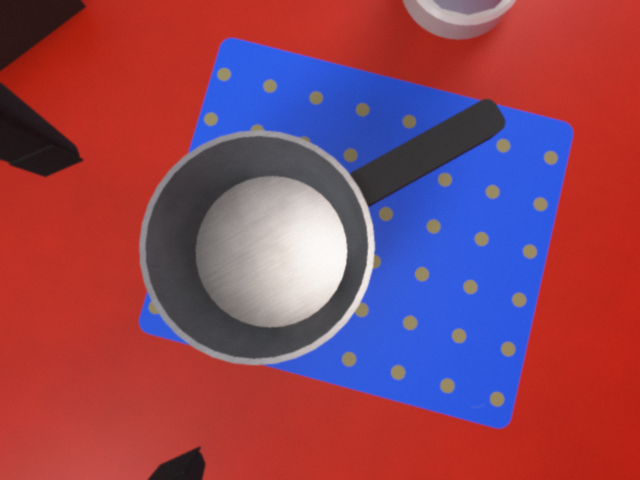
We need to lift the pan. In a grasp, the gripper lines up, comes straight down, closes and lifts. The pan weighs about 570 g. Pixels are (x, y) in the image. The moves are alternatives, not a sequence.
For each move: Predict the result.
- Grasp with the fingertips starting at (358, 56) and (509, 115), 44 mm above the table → A finger catches its edge, and pushes it aside.
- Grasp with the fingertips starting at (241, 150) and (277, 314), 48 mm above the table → A finger hits the pan on the way in.
